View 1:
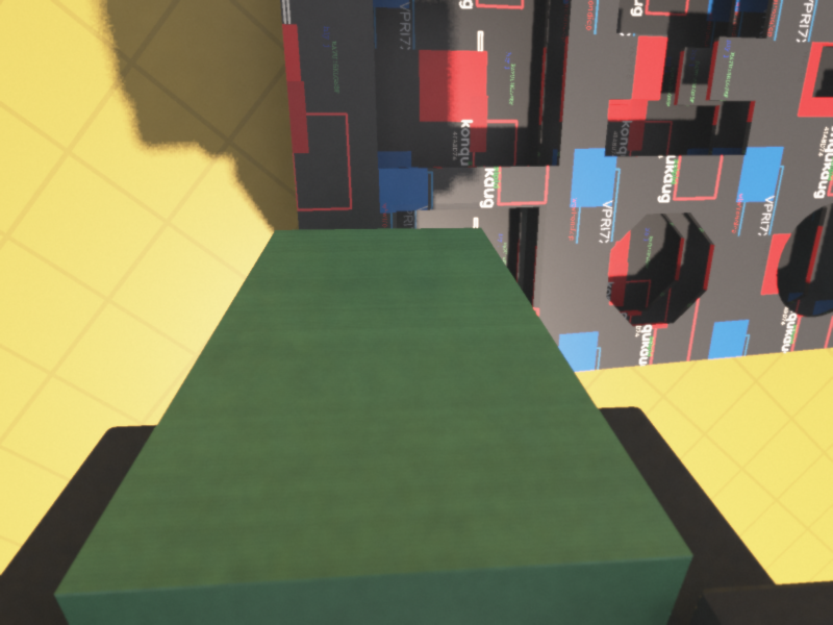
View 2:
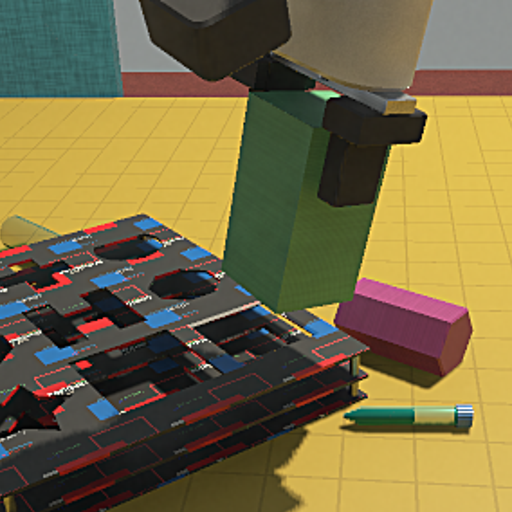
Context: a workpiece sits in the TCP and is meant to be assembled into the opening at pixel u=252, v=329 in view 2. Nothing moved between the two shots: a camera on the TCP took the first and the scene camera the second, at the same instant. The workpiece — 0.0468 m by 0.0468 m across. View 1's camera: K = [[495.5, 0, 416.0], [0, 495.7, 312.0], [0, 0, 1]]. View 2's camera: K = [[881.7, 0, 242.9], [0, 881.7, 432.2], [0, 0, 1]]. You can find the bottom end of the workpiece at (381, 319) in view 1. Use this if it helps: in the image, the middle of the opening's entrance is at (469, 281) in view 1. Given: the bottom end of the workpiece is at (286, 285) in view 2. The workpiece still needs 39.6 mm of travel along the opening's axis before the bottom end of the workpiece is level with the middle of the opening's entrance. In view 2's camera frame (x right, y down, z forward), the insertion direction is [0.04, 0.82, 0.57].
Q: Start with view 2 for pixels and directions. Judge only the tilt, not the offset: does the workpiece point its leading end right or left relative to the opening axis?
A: Left

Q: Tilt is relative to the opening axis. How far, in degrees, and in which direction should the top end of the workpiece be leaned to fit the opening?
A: 11° to the left

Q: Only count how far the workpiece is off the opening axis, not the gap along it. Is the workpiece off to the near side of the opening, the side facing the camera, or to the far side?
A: near

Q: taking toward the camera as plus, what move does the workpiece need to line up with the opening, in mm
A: -29 mm

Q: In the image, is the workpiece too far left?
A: No
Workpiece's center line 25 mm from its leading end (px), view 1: (383, 376)
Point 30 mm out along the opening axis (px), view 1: (499, 307)
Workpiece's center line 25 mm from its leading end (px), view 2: (296, 237)
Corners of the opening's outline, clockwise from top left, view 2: (191, 325), (262, 301), (314, 333), (240, 361)
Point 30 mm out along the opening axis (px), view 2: (250, 278)
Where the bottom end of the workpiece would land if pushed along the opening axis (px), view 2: (287, 355)
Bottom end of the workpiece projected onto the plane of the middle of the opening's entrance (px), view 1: (367, 282)

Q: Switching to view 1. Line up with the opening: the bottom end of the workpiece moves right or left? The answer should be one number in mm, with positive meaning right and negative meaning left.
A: 34

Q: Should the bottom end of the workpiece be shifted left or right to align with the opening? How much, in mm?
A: 34 mm right
